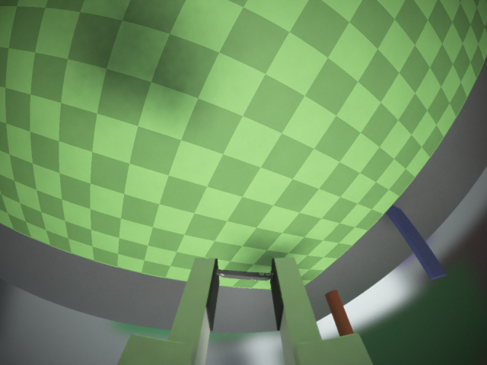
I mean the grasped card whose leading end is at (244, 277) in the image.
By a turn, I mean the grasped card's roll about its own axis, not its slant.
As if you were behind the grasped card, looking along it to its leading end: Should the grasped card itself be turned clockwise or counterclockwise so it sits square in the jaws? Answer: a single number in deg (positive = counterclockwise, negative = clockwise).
5
